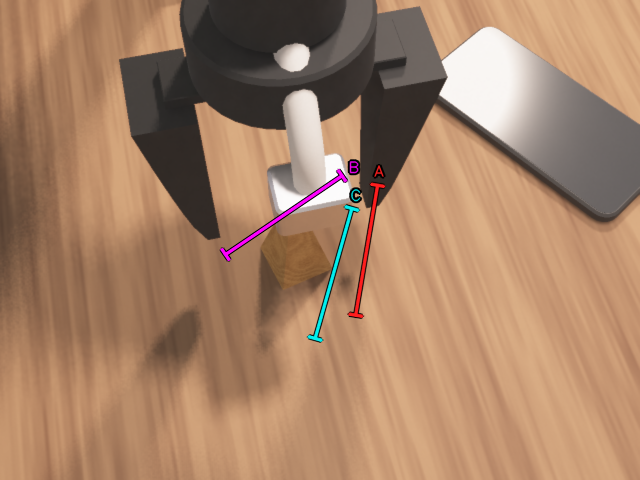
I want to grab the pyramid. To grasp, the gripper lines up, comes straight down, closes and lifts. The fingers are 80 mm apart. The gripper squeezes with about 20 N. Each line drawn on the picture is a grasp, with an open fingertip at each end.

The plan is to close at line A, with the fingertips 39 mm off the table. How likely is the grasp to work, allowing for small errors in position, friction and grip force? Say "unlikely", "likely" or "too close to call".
unlikely
